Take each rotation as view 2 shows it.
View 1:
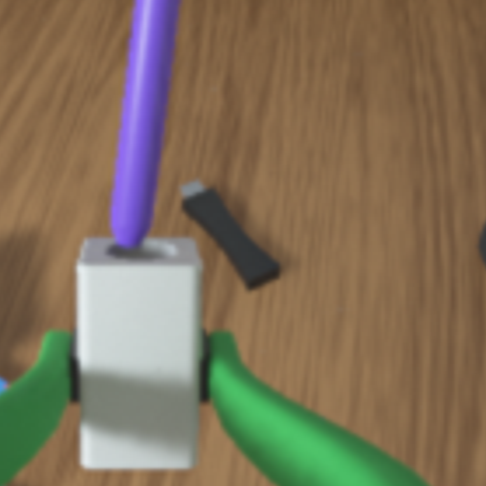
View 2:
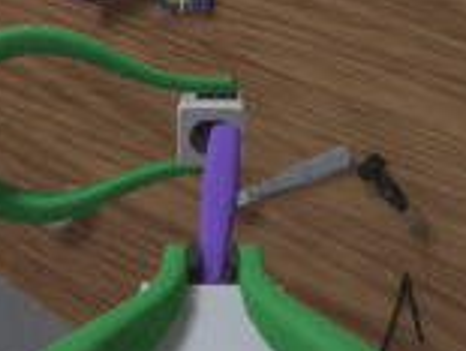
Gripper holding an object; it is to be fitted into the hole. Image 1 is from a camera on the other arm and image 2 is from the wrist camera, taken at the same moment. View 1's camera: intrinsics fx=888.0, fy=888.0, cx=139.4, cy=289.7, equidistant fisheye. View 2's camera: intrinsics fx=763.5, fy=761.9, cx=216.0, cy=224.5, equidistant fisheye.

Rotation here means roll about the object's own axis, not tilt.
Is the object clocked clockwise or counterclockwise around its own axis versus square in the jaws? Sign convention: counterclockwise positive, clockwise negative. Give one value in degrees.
0
